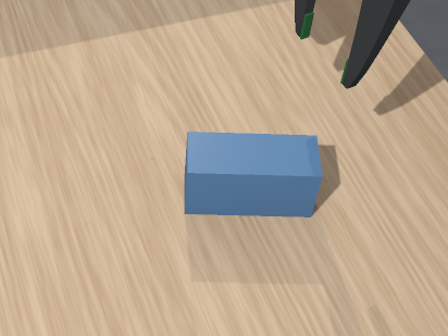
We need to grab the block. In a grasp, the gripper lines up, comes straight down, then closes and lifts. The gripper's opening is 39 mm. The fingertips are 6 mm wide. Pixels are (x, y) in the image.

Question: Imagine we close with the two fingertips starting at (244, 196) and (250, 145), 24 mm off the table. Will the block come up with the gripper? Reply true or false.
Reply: true
